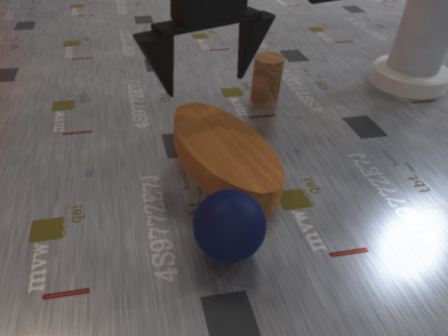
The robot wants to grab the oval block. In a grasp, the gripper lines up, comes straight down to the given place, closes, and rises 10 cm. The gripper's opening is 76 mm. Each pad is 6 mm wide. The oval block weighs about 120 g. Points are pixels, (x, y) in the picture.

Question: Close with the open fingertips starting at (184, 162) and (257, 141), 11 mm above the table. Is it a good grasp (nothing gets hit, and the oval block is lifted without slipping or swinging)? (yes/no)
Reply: yes
